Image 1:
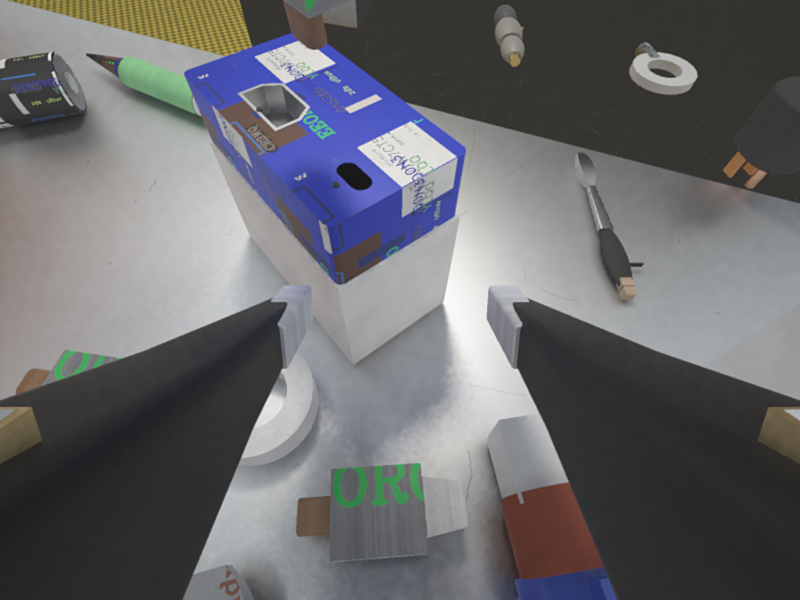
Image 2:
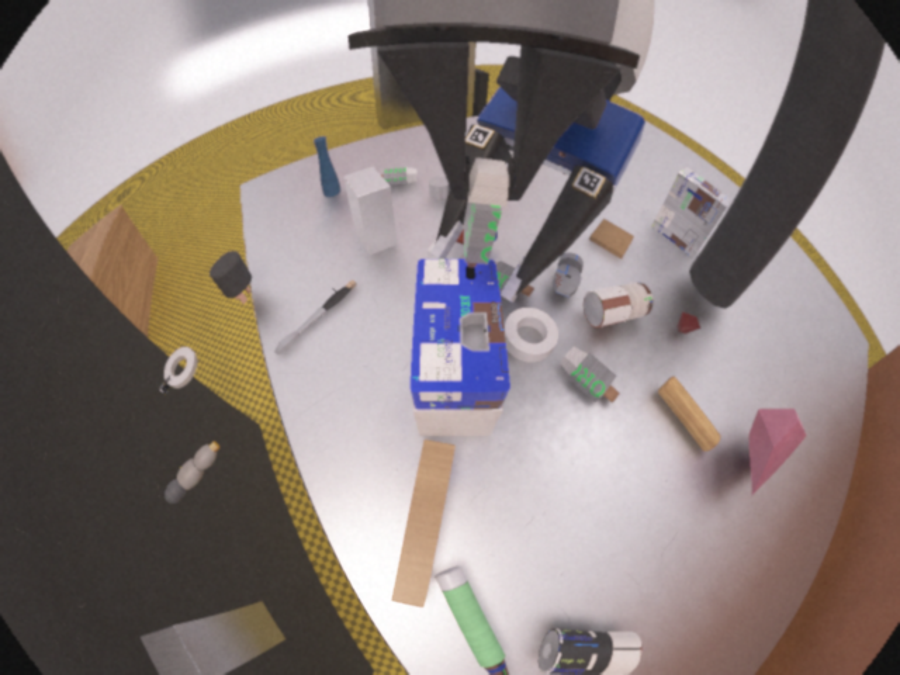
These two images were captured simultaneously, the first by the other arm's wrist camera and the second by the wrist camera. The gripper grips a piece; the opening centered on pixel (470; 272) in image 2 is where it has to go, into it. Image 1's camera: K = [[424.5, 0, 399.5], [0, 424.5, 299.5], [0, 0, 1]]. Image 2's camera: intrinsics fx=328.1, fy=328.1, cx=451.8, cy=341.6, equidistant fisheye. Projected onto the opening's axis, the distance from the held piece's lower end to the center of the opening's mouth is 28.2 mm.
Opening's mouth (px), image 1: [354, 176]
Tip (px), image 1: [309, 38]
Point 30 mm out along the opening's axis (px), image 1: [343, 66]
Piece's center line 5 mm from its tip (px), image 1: [304, 15]
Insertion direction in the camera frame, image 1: [-0.01, 0.54, 0.84]
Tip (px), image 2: [471, 259]
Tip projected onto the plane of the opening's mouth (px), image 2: [467, 294]
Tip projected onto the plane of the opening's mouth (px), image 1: [325, 140]
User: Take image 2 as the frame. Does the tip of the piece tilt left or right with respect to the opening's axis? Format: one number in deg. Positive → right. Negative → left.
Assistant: -5
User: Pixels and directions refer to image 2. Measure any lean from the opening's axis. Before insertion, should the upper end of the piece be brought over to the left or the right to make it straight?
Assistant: left
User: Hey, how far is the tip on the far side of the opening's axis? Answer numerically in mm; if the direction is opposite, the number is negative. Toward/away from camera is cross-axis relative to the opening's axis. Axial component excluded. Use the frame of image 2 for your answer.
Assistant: -18
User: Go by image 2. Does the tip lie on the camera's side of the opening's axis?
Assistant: Yes
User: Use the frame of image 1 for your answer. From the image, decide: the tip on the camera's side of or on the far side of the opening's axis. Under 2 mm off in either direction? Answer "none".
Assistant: Far side
